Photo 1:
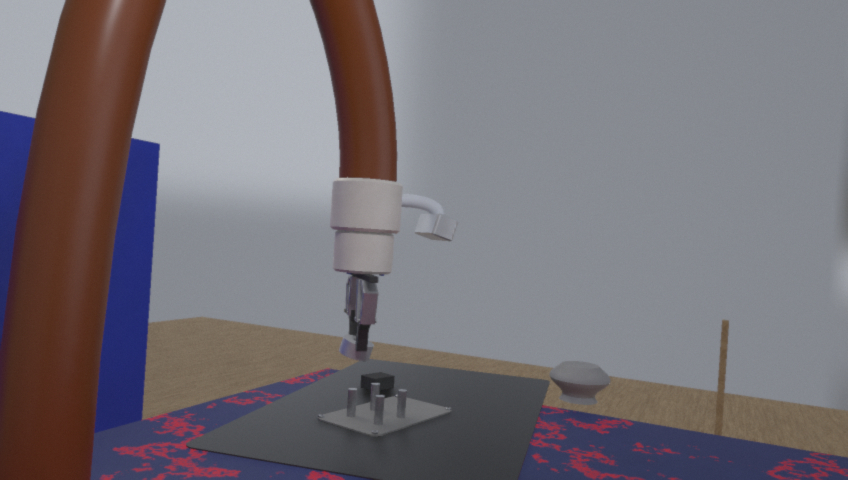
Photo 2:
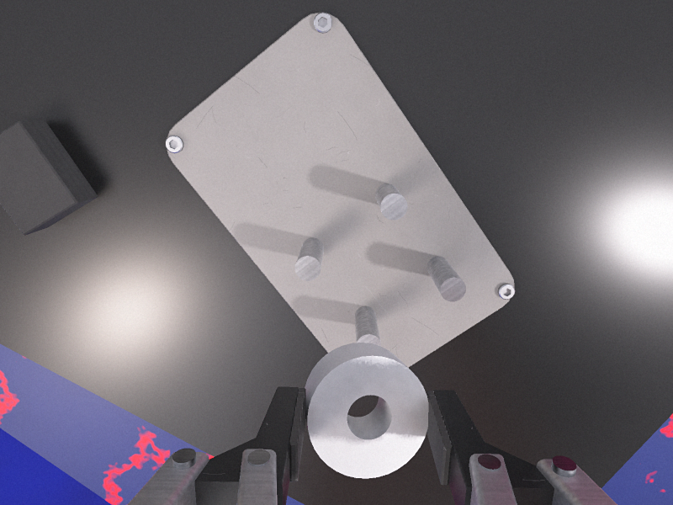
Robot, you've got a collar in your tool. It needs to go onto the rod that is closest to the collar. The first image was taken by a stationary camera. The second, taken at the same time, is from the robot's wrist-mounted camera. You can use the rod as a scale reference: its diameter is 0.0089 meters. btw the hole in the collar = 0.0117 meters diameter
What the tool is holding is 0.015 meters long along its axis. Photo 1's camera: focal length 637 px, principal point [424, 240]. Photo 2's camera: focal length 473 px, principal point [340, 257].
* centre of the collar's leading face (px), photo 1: [354, 354]
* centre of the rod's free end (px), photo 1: [352, 388]
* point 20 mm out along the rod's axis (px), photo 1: [354, 369]
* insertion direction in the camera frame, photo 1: [-0.07, 1.00, 0.00]
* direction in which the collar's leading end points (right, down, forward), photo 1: [-0.32, 0.95, 0.08]
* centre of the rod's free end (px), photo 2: [368, 345]
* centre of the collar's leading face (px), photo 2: [358, 397]
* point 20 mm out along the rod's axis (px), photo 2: [372, 374]
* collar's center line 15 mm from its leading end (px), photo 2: [369, 416]
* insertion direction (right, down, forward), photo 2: [0.01, -0.27, 0.96]
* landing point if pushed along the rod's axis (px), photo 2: [355, 345]
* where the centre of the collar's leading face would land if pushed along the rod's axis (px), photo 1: [351, 387]
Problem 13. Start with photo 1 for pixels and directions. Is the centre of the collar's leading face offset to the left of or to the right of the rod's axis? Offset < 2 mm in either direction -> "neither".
neither
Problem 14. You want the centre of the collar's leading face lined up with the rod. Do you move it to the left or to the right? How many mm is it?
right, 0.9 mm
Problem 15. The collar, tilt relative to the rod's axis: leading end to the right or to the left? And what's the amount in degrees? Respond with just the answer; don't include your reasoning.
left, 14°
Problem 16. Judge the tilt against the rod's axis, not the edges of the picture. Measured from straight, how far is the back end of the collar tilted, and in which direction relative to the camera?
6°, toward the camera
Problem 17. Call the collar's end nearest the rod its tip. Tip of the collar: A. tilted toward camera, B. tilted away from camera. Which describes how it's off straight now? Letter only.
B
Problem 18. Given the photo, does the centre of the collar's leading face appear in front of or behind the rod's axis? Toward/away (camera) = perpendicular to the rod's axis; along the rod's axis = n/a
behind
